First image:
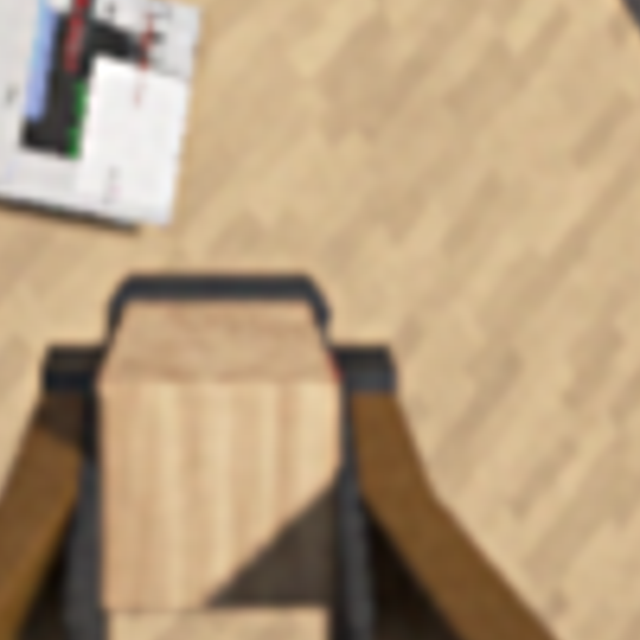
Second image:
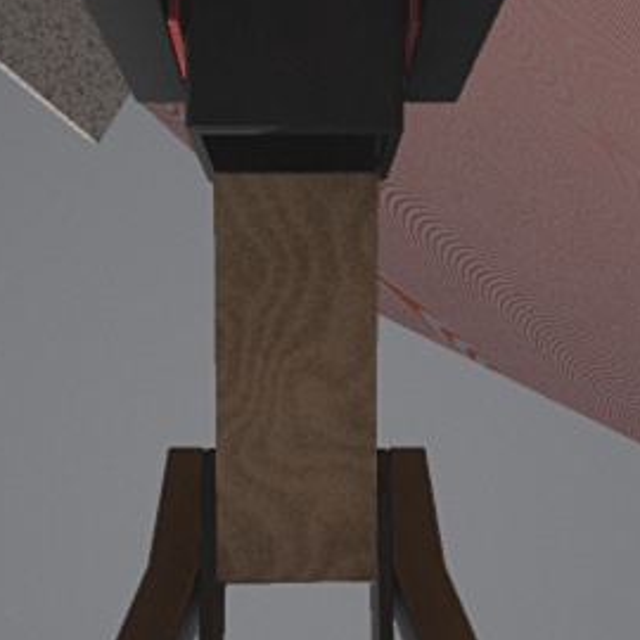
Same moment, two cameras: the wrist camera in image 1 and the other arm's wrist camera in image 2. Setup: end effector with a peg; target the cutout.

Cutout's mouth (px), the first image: [218, 404]
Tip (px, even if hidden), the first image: [217, 392]
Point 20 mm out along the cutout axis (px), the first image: [218, 429]
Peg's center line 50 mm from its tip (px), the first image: [217, 492]
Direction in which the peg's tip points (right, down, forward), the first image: [0.00, -0.25, 0.97]
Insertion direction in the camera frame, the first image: [0.00, -0.19, 0.98]
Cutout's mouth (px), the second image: [296, 160]
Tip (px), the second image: [296, 195]
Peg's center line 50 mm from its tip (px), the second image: [297, 551]
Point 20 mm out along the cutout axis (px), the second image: [296, 309]
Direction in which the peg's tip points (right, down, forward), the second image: [0.00, -1.00, -0.08]
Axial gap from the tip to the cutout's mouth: 0.42 cm
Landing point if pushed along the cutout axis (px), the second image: [296, 164]
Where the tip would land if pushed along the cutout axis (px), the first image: [217, 387]
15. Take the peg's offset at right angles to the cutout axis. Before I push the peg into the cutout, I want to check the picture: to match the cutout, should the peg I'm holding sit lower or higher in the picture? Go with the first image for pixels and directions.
lower
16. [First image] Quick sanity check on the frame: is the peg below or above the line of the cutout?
Above
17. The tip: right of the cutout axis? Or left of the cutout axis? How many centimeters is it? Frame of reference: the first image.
Left, 0.01 cm
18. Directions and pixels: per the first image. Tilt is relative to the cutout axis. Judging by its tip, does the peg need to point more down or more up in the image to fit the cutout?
down
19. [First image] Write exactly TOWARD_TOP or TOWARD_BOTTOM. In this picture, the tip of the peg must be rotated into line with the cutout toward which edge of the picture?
TOWARD_BOTTOM
